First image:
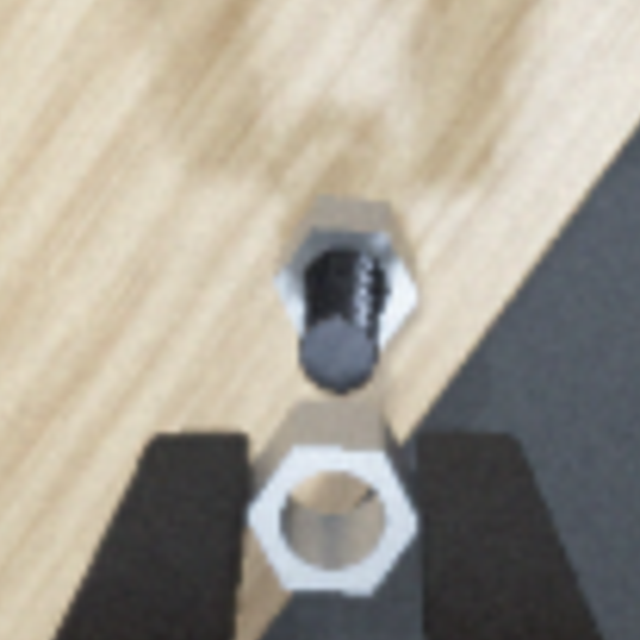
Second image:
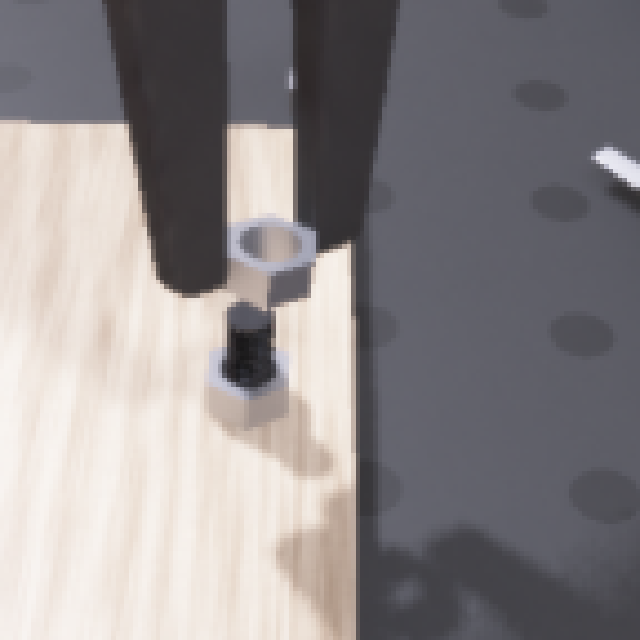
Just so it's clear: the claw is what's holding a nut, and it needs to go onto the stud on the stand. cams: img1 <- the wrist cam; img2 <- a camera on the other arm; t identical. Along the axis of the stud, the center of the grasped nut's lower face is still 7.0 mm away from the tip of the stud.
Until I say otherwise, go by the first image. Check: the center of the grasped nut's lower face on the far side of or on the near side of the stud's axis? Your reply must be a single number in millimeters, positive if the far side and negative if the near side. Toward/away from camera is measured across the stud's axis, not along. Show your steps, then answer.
The first image: leading end at [333, 466], stud at [337, 357]
The second image: leading end at [266, 280], stud at [249, 313]
Let g be the gap along the axis, d the offset away from the first image's camera, and s the offset to the right in the first image
s ≈ 0.5 mm
In the first image it looks 6.4 mm out along the axis: 0.55 g + 0.84 d = 6.4
In the second image it looks 3.6 mm out along the axis: 0.76 g - 0.58 d + 0.29 s = 3.6
Solving: g = 6.9 mm, d = 3.1 mm
Final answer: 3.1
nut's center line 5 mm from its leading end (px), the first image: [333, 519]
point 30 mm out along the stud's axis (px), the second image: [251, 90]
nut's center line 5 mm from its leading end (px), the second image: [270, 243]
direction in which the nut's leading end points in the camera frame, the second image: [0.00, 0.80, 0.60]
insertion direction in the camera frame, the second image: [0.06, 0.78, 0.62]
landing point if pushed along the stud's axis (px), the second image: [265, 328]
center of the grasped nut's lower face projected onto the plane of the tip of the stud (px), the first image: [340, 399]
